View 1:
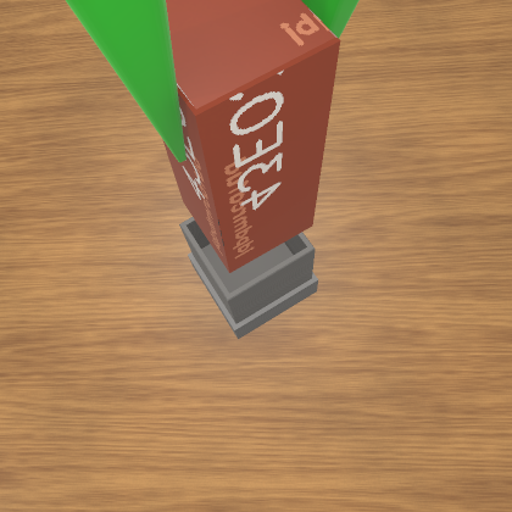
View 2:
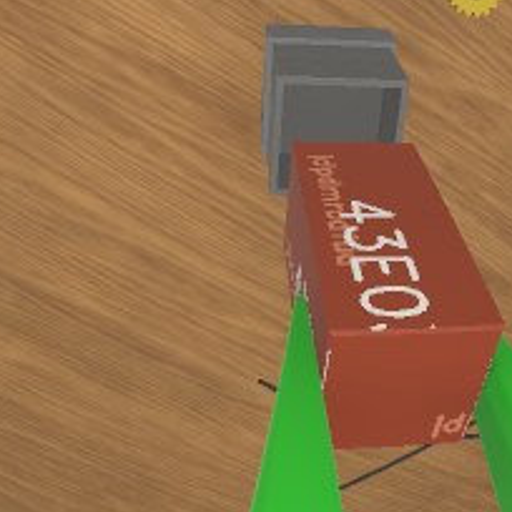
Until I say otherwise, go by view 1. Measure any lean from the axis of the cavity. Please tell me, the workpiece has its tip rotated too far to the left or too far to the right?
Too far to the left.
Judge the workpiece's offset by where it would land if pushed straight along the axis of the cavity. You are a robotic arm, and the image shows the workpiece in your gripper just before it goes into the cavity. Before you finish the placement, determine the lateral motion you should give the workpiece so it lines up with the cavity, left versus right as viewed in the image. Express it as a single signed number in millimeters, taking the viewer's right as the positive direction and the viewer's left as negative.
-2.1 mm
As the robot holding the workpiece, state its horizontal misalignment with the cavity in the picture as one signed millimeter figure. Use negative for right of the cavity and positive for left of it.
-2.1 mm
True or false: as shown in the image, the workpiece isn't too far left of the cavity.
True
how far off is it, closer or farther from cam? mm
closer, 5.0 mm
